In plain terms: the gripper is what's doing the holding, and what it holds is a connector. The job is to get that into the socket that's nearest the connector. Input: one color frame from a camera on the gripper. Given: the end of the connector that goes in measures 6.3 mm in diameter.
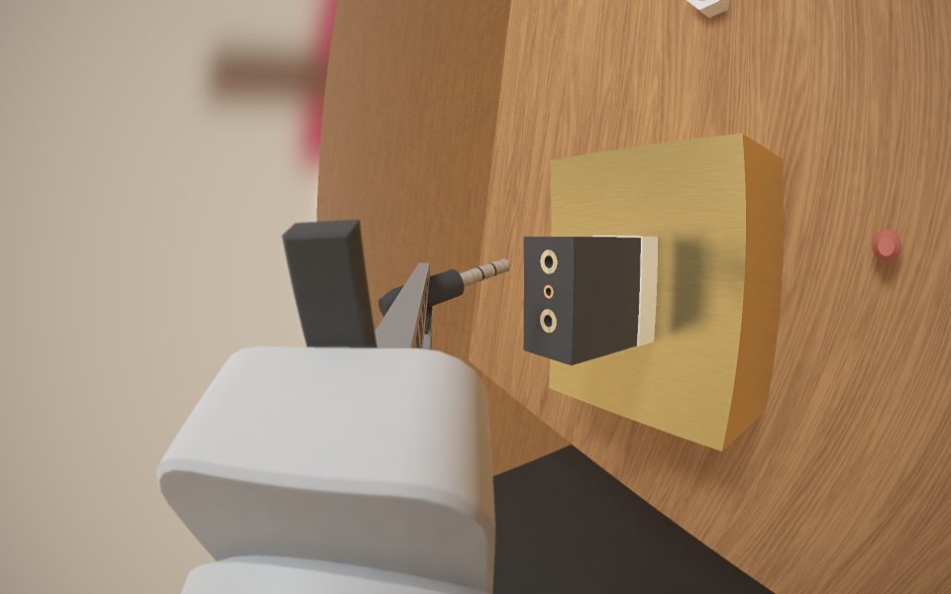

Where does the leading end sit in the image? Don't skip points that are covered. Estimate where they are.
(506, 264)

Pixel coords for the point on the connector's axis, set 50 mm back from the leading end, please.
(416, 296)

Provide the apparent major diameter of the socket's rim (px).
13 px

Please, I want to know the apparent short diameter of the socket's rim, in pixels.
9 px

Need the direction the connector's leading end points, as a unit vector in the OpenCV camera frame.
[0.79, -0.29, 0.54]

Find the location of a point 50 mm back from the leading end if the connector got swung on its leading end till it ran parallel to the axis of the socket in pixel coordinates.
(411, 270)

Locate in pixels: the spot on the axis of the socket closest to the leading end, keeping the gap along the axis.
(505, 264)

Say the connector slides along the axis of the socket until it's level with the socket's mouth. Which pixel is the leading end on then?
(549, 262)

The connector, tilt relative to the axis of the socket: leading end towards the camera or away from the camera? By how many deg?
away, 1°

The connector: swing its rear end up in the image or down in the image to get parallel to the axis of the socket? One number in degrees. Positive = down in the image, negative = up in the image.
-12

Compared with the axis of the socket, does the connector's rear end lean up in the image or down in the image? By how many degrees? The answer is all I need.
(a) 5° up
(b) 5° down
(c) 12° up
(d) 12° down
d

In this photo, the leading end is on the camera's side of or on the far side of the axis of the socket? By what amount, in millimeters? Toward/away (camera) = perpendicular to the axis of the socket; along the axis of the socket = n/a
camera's side, 0.8 mm
